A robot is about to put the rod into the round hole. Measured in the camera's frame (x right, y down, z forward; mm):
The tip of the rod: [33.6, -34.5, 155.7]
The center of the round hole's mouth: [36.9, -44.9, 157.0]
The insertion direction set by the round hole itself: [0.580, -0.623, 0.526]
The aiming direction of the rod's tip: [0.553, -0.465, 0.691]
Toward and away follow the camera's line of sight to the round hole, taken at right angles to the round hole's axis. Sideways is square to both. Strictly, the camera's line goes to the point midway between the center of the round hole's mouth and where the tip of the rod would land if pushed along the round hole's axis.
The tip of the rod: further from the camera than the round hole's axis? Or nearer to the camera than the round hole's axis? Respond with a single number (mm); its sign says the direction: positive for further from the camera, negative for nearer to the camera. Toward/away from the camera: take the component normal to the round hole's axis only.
4.1

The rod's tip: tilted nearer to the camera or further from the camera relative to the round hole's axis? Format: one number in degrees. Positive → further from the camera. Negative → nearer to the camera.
12

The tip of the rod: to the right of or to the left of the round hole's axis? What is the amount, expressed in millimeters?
Right, 4.7 mm
